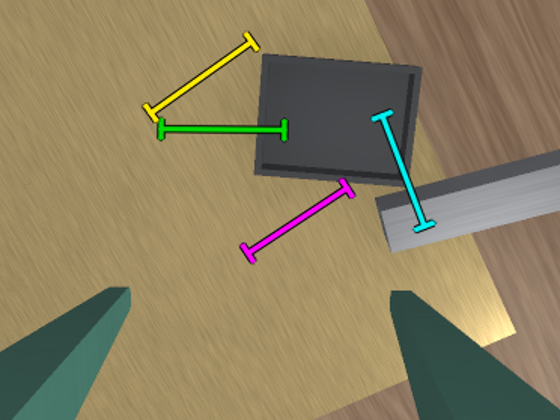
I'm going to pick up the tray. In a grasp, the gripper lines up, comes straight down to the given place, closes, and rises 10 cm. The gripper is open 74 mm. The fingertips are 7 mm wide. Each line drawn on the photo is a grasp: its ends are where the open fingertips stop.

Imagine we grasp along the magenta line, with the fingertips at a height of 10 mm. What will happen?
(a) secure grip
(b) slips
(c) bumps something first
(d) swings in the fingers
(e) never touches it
c
